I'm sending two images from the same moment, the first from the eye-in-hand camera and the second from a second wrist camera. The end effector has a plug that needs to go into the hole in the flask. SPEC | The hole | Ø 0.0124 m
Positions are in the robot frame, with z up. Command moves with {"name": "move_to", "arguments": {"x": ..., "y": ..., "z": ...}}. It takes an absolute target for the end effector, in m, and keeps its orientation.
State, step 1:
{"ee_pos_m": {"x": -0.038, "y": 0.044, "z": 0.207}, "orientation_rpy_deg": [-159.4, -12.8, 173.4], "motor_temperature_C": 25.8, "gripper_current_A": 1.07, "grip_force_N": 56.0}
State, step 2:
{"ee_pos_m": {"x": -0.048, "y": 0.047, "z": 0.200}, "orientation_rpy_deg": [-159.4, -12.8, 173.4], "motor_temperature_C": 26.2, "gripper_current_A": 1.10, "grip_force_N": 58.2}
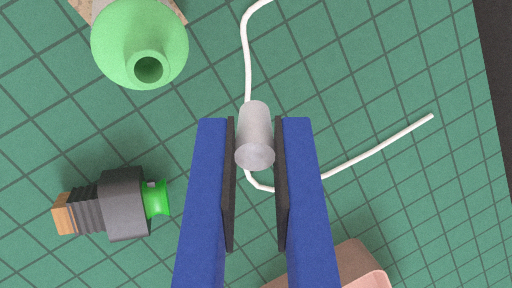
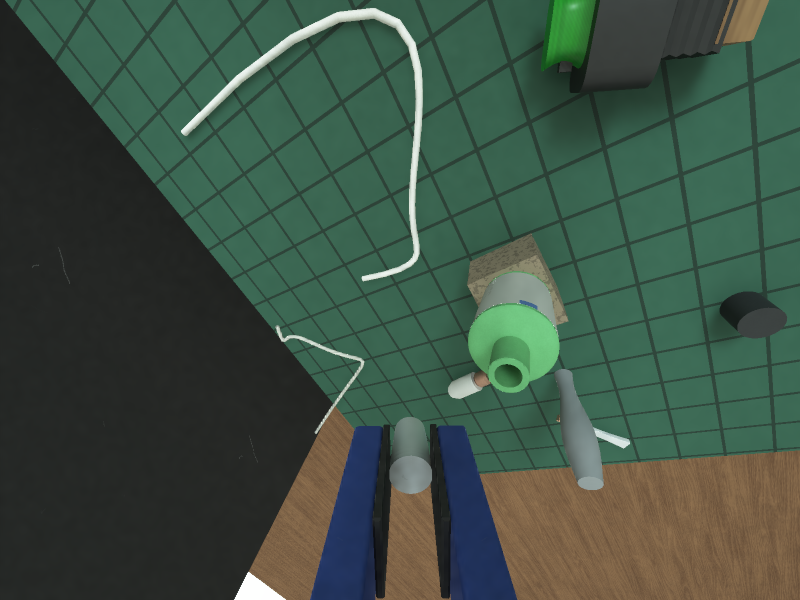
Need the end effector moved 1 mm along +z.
{"name": "move_to", "arguments": {"x": -0.048, "y": 0.047, "z": 0.201}}
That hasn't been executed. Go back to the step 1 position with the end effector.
{"name": "move_to", "arguments": {"x": -0.038, "y": 0.044, "z": 0.207}}
